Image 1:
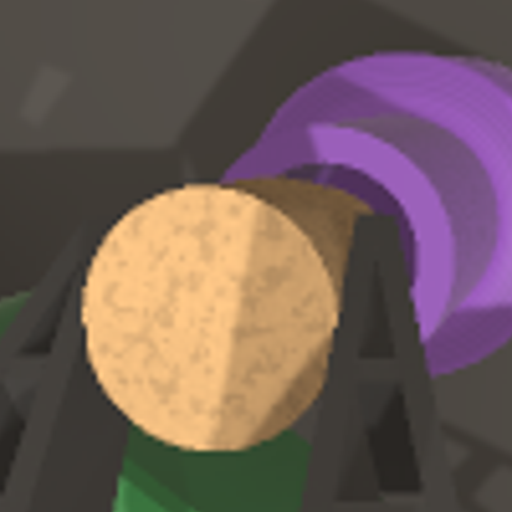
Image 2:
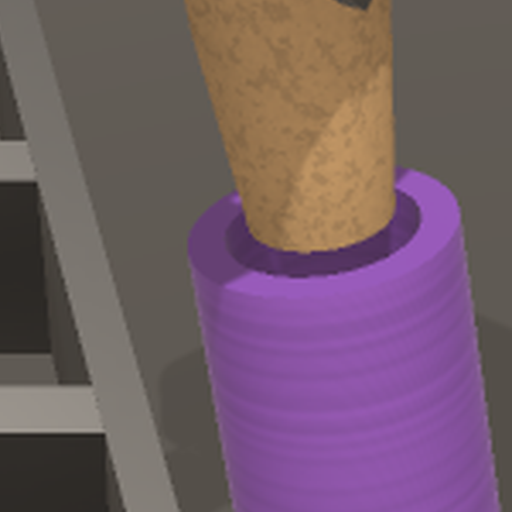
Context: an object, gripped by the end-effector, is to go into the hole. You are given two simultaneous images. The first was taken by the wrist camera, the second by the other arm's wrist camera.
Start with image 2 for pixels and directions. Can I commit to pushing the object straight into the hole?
Yes. It's lined up and straight, so slide it straight in.
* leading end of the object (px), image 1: (321, 258)
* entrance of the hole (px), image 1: (323, 257)
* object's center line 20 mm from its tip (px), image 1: (271, 285)
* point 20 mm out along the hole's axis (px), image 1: (274, 284)
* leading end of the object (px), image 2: (321, 214)
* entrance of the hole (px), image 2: (322, 226)
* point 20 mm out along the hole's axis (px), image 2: (290, 23)
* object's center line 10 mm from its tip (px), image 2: (305, 114)
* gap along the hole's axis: 1 mm
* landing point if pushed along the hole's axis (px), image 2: (323, 226)
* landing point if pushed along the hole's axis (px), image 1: (323, 256)
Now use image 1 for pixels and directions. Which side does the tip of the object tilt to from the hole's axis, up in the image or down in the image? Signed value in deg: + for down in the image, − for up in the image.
0
